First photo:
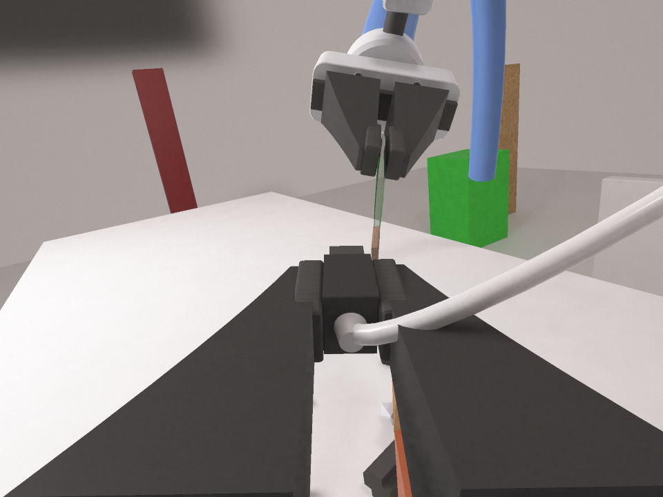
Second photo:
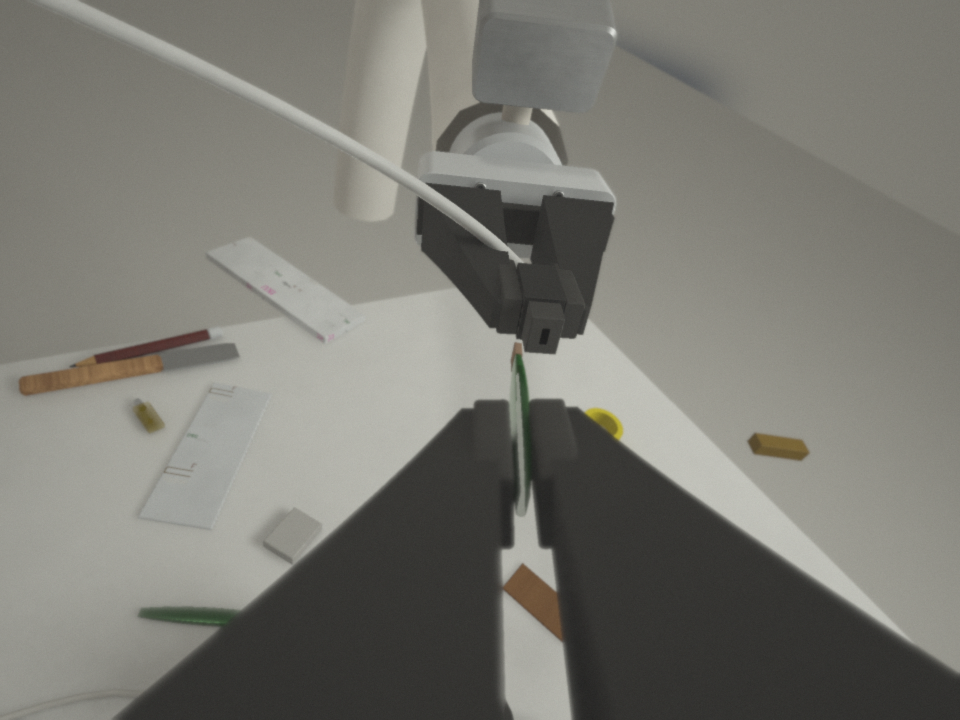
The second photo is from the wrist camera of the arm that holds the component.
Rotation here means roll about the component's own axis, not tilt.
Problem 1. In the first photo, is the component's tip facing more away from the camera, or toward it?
Toward

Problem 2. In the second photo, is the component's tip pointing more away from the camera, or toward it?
Away

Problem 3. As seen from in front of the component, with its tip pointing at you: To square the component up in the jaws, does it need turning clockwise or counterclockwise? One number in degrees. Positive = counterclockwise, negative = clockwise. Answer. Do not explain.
-12

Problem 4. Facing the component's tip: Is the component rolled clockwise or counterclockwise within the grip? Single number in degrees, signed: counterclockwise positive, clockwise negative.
12

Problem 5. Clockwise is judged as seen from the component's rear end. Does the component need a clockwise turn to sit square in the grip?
No

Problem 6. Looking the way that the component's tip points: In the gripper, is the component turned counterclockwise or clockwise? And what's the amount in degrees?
12° clockwise
